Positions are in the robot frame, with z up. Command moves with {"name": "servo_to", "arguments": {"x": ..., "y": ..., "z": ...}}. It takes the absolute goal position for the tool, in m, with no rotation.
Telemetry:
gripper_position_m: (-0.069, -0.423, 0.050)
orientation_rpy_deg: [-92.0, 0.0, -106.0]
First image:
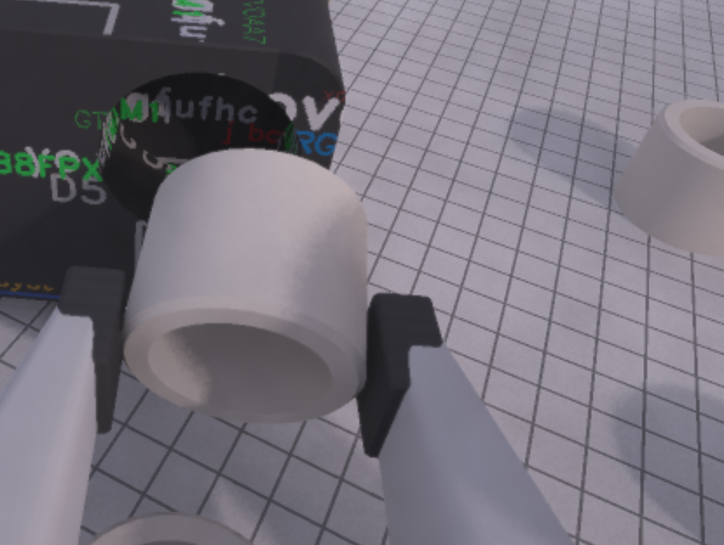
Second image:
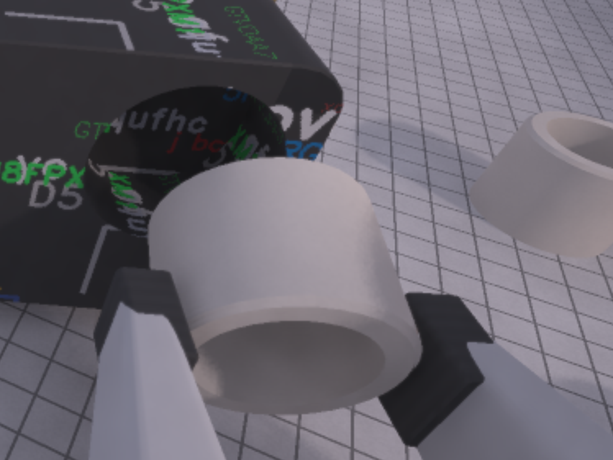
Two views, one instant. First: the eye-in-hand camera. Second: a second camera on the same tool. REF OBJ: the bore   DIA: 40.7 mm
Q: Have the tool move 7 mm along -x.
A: {"name": "servo_to", "arguments": {"x": -0.076, "y": -0.423, "z": 0.050}}
